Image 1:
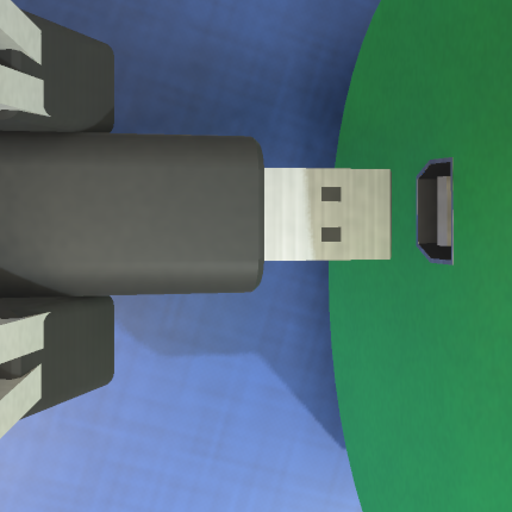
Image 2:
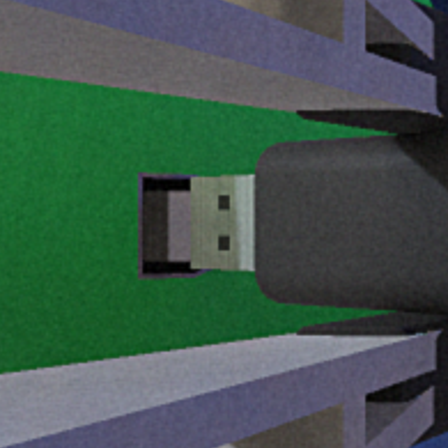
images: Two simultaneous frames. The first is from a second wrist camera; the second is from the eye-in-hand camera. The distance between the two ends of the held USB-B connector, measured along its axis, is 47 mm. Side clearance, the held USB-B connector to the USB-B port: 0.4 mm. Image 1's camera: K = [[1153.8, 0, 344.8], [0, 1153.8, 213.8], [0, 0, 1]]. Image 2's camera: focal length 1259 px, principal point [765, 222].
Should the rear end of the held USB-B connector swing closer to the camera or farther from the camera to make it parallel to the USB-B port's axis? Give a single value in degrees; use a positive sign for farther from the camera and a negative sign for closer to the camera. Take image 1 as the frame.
+1
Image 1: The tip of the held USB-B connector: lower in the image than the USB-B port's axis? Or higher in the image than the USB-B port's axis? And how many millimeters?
0 mm
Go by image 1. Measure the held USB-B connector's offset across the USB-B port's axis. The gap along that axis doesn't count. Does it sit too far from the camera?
Yes.
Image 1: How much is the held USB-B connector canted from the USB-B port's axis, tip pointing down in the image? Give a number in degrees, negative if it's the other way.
0
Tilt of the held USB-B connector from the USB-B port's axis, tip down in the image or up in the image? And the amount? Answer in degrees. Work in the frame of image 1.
0°
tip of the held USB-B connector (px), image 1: [378, 214]
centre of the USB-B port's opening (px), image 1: [434, 211]
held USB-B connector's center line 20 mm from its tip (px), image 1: [160, 214]
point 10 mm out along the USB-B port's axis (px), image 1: [330, 211]
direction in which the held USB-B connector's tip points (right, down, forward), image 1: [0.95, 0.00, 0.32]
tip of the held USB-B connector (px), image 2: [227, 222]
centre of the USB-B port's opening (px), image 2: [185, 225]
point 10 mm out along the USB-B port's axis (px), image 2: [246, 225]
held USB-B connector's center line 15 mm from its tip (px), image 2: [325, 222]
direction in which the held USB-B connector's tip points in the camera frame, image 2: [-0.80, 0.00, 0.60]
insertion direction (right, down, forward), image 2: [-0.81, 0.00, 0.59]
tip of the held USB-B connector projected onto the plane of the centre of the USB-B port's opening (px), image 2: [197, 223]
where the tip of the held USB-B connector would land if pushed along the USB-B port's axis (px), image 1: [429, 214]
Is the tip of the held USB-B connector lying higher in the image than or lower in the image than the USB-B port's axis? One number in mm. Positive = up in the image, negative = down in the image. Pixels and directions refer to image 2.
0
